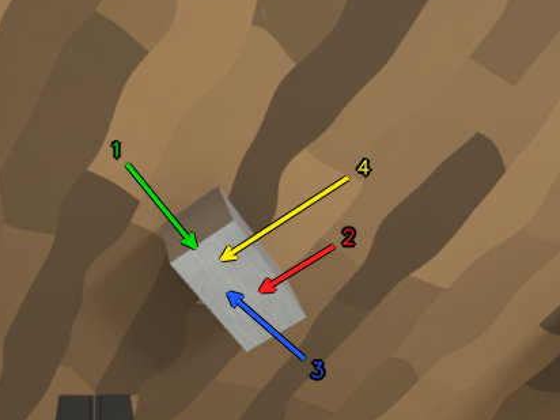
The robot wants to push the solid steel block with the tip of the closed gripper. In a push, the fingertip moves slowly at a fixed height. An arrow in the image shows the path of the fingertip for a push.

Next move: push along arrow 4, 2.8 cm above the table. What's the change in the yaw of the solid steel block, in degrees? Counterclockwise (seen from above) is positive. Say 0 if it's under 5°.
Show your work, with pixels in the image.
The push goes from (347, 178) to (223, 258).
In the image, it goes mostly left.
The center of mass is at (232, 270). Projected to the push's height, it's at (237, 283).
The push's line passes above the center of mass.
Pushing left, above the center of mass, turns it counterclockwise.
Answer: 30
